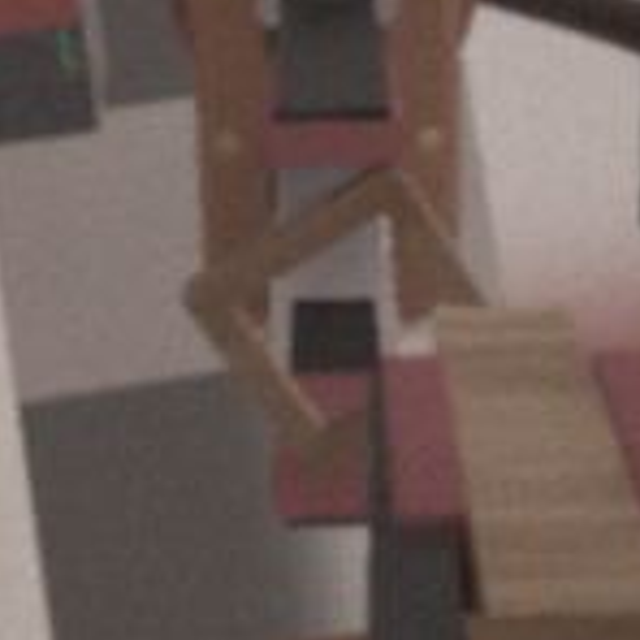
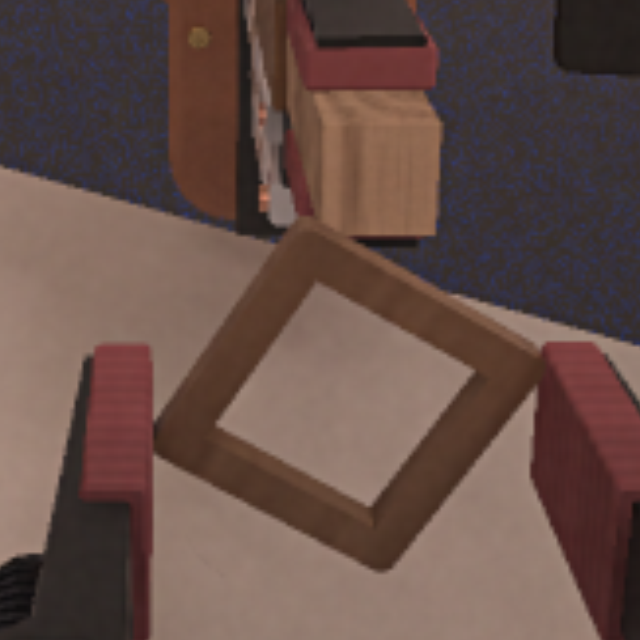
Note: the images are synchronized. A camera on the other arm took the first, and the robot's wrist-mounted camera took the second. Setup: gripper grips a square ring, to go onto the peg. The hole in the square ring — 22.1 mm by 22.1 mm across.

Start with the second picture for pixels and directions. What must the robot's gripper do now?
Tilt the square ring's tail end 2° towards the camera, pivoting on its leading end. Twist it 32° counterclockwise, as seen from its tail end. Move the square ring 11.2 mm right and 12.7 mm towards the camera. Then guide it straight on.
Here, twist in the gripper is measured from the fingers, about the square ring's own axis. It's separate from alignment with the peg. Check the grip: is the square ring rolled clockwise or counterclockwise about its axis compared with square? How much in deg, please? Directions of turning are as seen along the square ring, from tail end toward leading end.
clockwise, 32°
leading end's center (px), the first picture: (354, 330)
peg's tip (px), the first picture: (500, 367)
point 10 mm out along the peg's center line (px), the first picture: (491, 329)
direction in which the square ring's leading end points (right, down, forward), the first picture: [0.05, 0.32, -0.94]
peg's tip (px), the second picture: (380, 180)
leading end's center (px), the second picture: (342, 390)
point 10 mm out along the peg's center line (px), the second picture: (391, 208)
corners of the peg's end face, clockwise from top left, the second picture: (323, 125), (441, 124), (435, 234), (320, 235)
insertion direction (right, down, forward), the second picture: [0.02, -0.33, 0.94]
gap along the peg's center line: 26.3 mm
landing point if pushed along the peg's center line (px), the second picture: (320, 296)
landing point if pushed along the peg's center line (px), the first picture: (360, 428)
